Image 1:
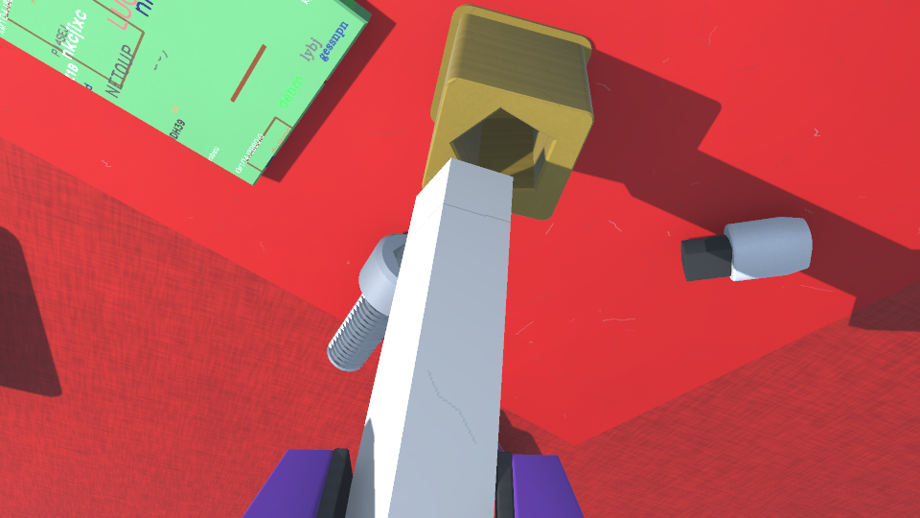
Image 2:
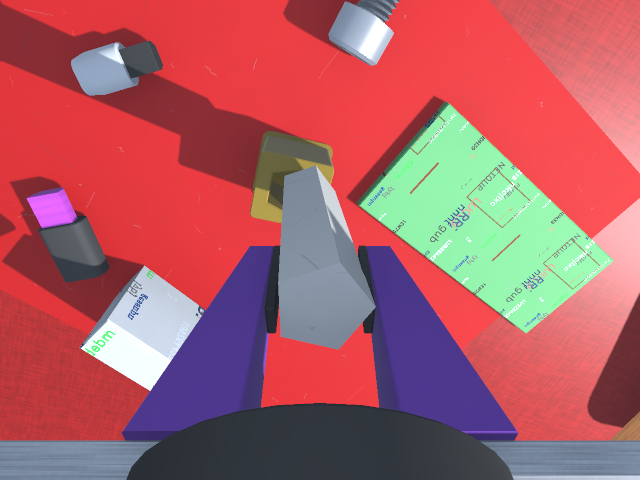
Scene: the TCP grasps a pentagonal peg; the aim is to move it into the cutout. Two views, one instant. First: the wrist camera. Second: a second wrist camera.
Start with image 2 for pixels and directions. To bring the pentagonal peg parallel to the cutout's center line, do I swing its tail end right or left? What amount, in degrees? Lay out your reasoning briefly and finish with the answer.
Tip at (307, 191)
50 mm back along its center line: (313, 236)
If it were straight, that would be at (311, 243)
The difference has a component of 2.4 px right
At about 3.21 px/mm, that's 2.4 / 3.21 = 0.7 mm
Its tail end leans asin(0.7 / 50) = 1° that way, so its tip points left
Answer: left, 1 deg

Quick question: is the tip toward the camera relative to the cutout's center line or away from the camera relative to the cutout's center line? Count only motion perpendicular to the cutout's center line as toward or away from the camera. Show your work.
Image 2: tip at (307, 191), cutout at (291, 192)
Image 1: tip at (468, 199), cutout at (503, 156)
Let g be the gap along the axis, d the offset away from image 2's camera, and s the offset to the right in image 2
s ≈ 7.1 mm
In image 2 it looks -0.8 mm out along the axis: 0.33 g + 0.94 d - 0.05 s = -0.8
In image 1 it looks 9.7 mm out along the axis: 0.56 g - 0.83 d = 9.7
Solving: g = 10.9 mm, d = -4.3 mm
Answer: toward

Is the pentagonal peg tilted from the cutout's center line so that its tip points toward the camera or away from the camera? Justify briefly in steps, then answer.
If it were straight, the pentagonal peg would be seen about 19° from end-on
It's seen about 16° from end-on
Its tail end leans 19 - 16 = 3° toward the camera, so its tip points away from the camera
Answer: away

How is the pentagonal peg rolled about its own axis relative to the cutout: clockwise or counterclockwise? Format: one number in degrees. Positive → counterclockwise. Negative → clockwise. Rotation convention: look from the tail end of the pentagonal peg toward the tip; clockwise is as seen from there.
14
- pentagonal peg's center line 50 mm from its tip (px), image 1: (442, 398)
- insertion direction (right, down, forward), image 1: [0.08, -0.68, 0.73]
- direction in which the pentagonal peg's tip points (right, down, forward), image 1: [0.09, -0.71, 0.69]
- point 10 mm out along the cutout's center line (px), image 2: (290, 200)
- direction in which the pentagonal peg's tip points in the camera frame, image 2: [-0.07, -0.39, 0.92]
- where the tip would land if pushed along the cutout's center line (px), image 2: (306, 183)
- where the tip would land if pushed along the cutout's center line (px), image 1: (472, 170)
